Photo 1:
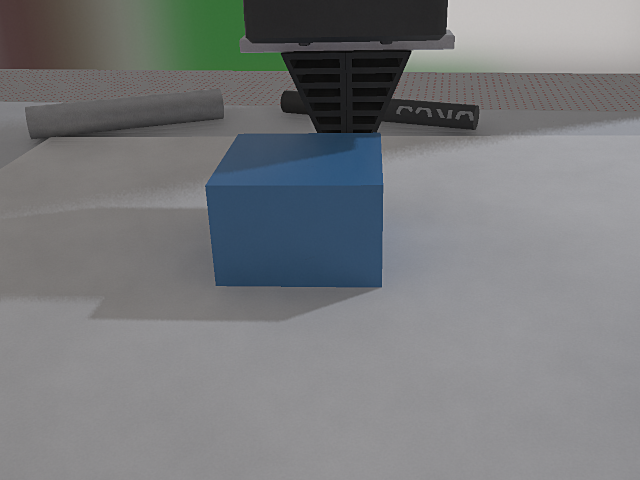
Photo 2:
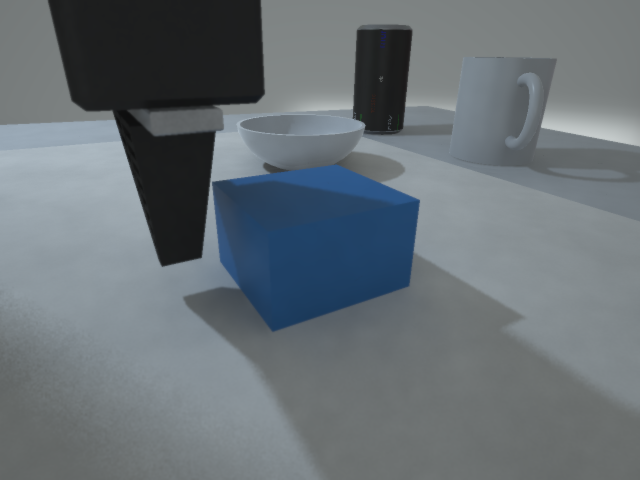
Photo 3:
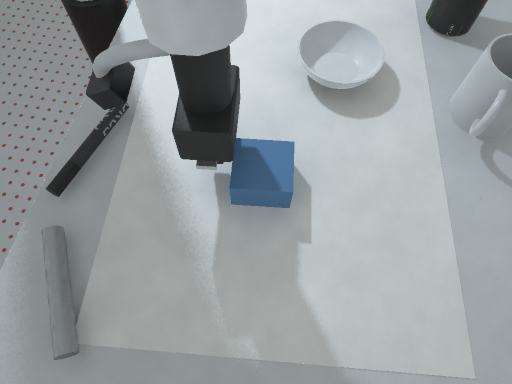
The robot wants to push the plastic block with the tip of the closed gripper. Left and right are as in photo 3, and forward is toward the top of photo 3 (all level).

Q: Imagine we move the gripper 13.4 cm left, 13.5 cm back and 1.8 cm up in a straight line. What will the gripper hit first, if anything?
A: Nothing
